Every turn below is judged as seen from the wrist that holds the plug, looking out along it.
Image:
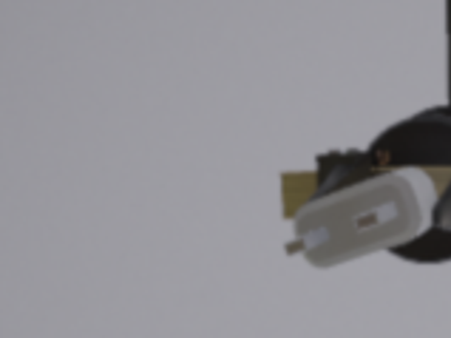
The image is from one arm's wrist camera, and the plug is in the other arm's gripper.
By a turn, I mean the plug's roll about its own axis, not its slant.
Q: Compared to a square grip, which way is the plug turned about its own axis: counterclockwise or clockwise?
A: Clockwise
